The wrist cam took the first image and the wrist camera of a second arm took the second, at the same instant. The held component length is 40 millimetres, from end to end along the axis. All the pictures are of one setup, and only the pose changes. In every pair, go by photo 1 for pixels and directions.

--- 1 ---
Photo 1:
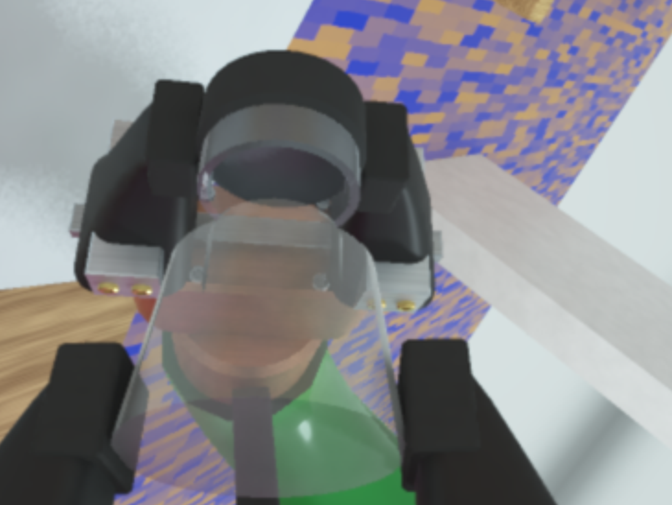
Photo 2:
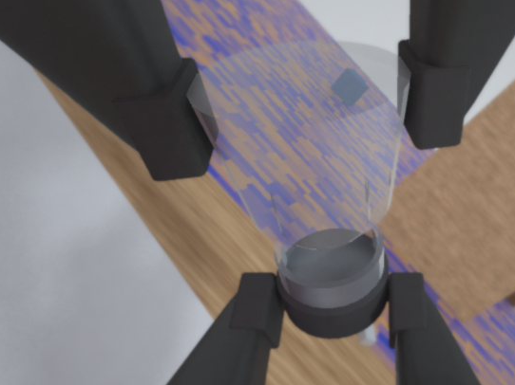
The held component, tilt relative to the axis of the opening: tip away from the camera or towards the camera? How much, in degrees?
0°

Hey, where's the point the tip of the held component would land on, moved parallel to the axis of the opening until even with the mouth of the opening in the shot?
[279, 194]

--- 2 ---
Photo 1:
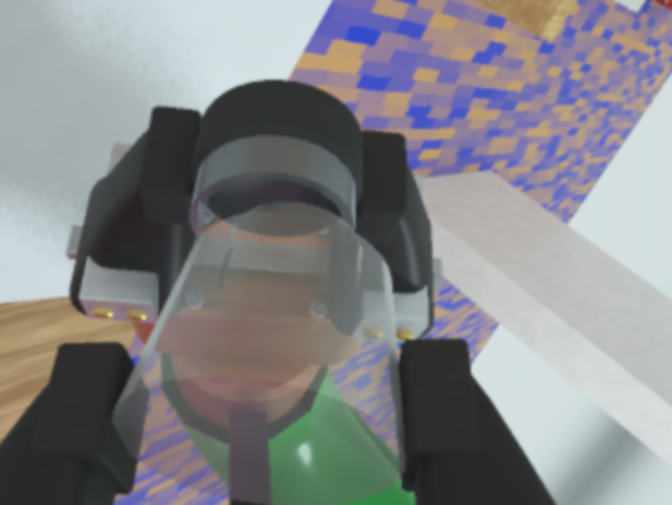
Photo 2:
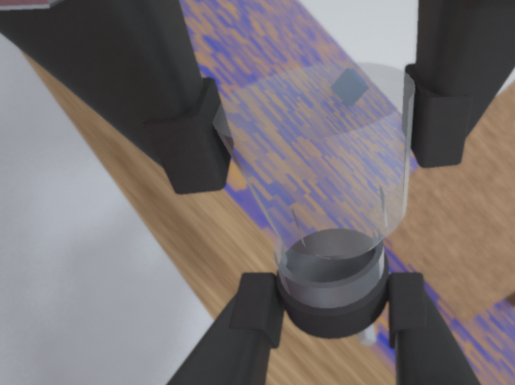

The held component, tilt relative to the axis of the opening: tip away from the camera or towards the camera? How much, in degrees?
Away, 3°

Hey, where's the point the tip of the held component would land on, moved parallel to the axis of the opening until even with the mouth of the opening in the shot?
[298, 225]

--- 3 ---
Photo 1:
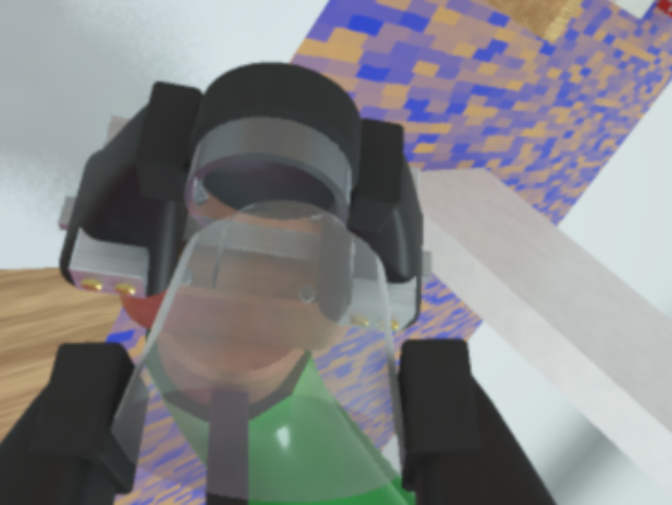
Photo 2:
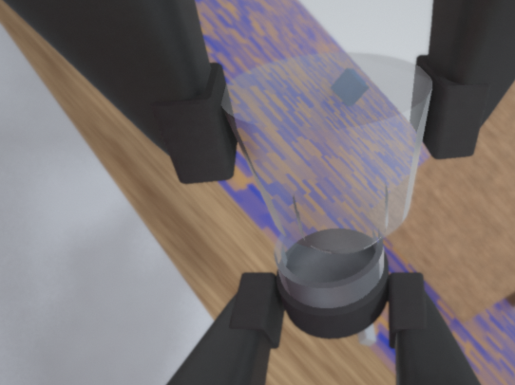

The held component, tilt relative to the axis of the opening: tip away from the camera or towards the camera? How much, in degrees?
Away, 2°

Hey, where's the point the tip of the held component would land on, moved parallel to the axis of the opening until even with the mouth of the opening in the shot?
[292, 210]

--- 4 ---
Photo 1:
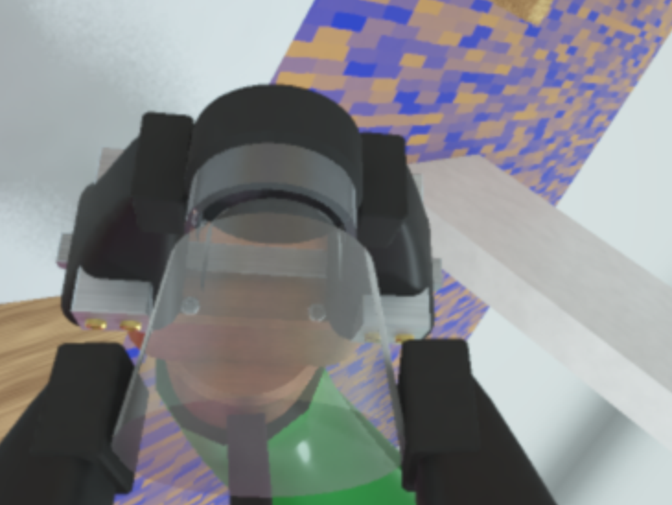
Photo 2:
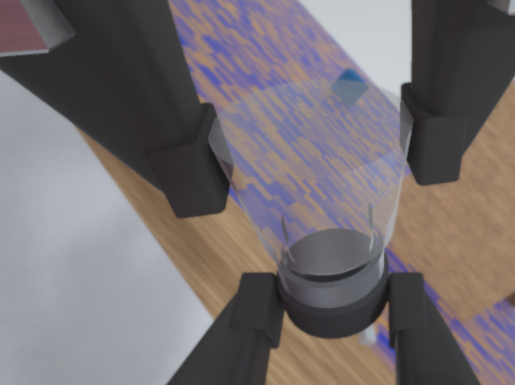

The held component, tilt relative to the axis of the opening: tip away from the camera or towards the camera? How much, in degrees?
0°

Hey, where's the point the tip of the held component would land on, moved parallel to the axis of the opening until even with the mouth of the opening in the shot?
[274, 236]

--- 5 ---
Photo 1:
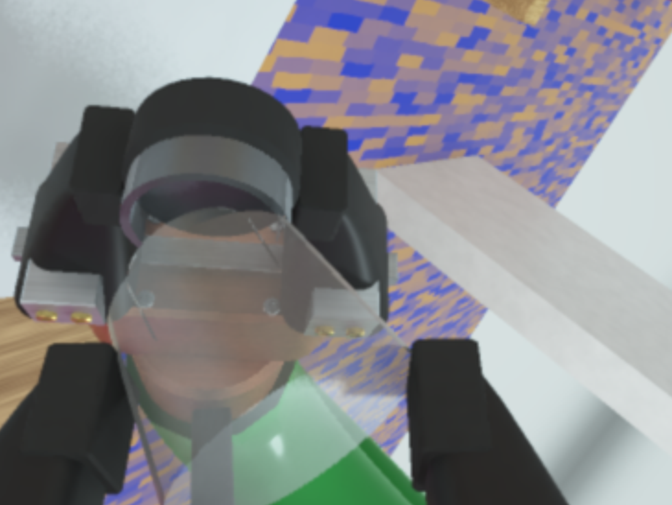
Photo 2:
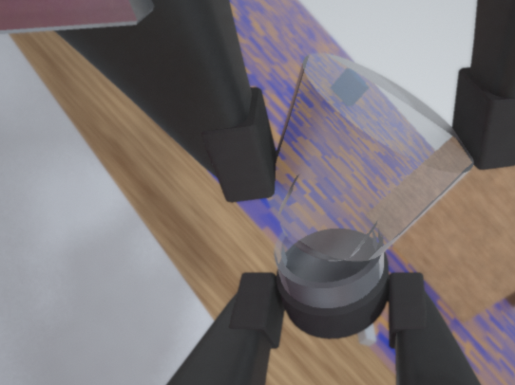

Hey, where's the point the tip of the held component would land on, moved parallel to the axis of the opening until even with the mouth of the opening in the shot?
[195, 226]

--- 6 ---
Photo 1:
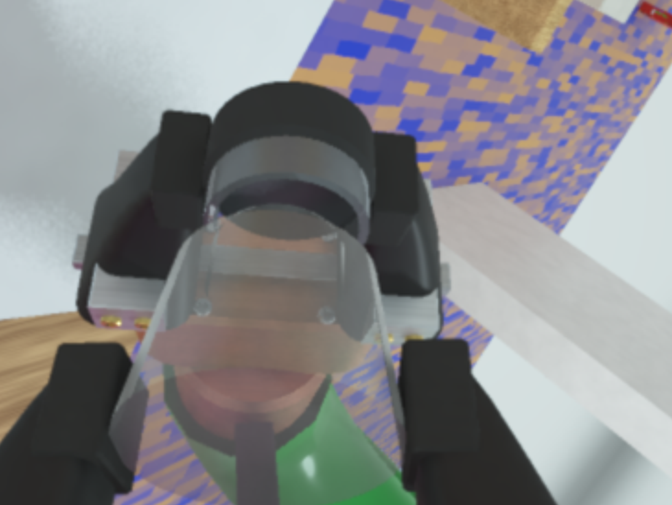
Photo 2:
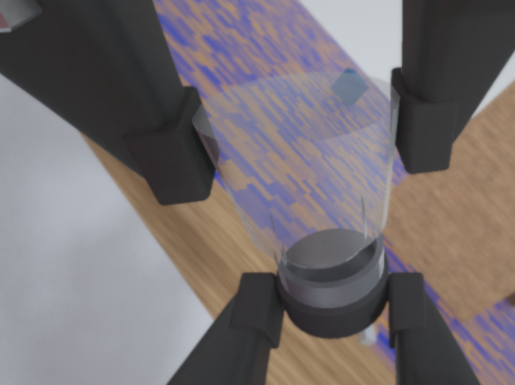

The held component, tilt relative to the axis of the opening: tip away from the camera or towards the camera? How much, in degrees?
Away, 5°

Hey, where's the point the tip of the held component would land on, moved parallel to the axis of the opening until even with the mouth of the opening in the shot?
[280, 232]
